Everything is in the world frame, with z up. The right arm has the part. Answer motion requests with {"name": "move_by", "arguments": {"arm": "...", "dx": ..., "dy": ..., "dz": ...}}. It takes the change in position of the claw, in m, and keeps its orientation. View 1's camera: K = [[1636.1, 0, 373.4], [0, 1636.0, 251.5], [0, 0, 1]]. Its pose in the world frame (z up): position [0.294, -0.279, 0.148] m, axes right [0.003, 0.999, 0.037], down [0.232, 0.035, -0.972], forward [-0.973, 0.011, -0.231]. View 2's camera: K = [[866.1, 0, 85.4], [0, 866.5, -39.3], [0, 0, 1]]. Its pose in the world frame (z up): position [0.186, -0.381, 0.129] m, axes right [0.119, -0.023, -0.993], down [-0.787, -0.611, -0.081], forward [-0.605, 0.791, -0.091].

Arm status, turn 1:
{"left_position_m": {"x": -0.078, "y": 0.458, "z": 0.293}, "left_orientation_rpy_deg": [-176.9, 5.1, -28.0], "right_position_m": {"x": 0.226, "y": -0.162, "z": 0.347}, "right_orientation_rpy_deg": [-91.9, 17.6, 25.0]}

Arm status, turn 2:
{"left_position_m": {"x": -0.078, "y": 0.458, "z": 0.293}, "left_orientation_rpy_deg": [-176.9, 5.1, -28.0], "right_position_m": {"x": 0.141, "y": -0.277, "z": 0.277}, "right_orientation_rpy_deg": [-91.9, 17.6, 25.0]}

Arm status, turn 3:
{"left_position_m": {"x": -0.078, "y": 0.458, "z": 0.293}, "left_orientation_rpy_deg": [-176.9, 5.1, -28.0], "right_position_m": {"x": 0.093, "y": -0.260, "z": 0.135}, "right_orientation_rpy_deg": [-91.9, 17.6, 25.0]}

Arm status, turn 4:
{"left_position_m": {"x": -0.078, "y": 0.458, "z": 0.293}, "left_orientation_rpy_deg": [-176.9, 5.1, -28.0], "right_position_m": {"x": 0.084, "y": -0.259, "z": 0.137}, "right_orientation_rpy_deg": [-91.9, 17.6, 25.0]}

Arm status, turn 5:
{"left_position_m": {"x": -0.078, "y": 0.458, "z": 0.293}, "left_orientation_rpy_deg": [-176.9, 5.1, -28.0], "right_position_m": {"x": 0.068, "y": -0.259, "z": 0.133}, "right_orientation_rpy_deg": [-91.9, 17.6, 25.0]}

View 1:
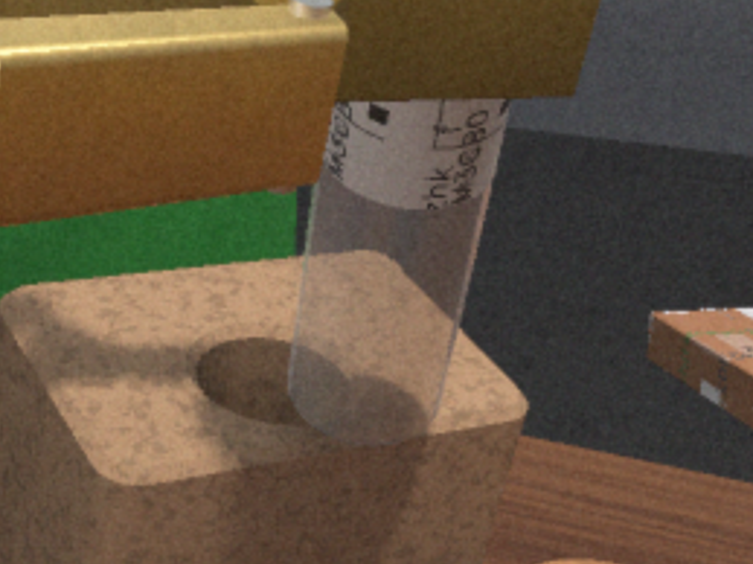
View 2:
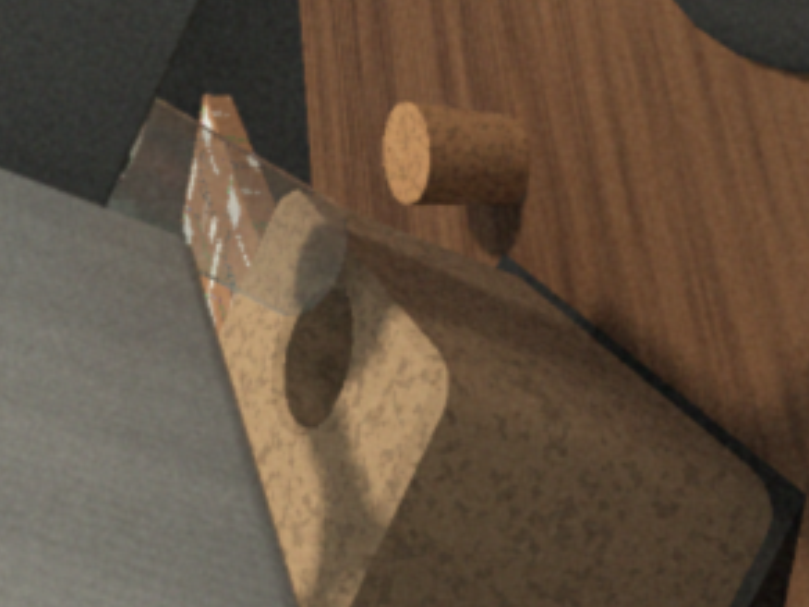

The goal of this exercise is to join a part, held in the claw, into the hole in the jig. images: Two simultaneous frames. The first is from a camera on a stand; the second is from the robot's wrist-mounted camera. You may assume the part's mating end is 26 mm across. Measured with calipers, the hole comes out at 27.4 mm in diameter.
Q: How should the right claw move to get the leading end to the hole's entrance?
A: {"name": "move_by", "arguments": {"arm": "right", "dx": -0.010, "dy": -0.015, "dz": -0.001}}
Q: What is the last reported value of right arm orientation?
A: [-91.9, 17.6, 25.0]
